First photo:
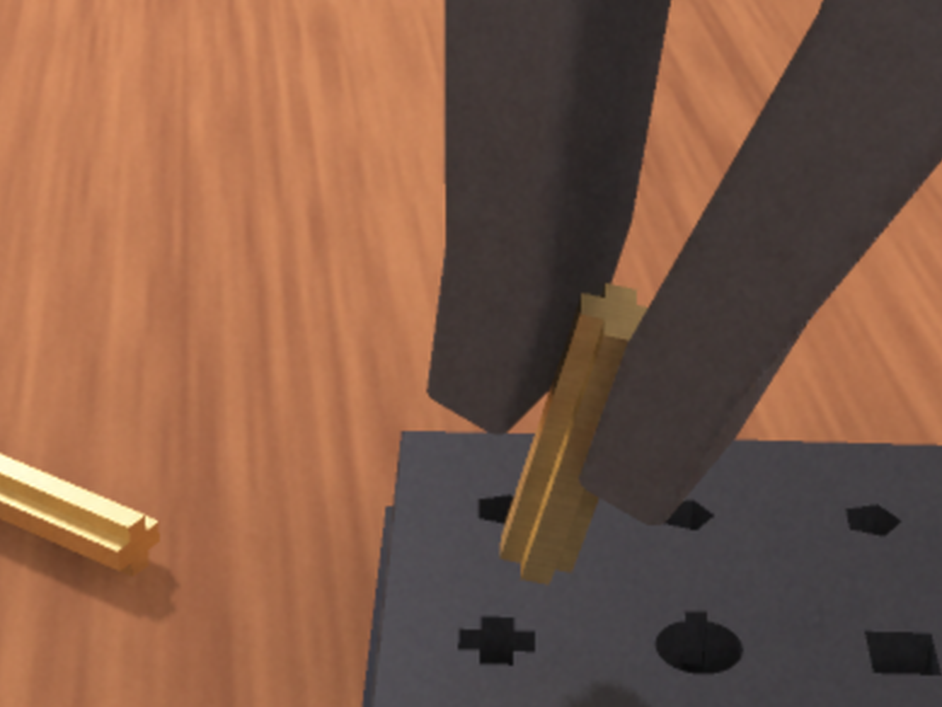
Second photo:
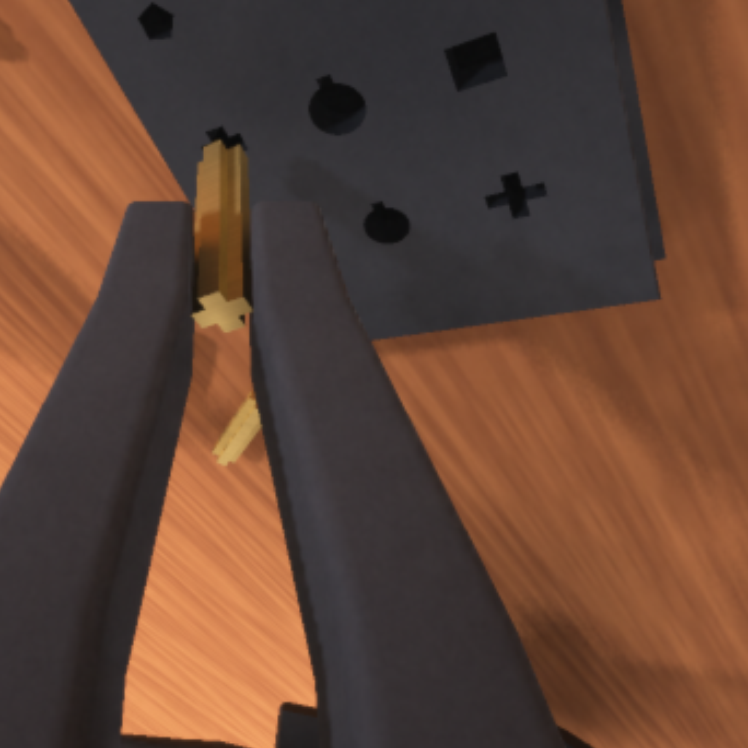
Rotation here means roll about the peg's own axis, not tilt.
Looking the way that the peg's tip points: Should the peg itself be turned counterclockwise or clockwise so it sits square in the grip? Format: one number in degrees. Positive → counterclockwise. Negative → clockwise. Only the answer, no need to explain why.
-28
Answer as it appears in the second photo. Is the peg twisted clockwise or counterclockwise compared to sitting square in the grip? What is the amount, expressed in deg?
Counterclockwise, 28°
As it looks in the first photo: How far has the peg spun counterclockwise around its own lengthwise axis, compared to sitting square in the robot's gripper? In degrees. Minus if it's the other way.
28
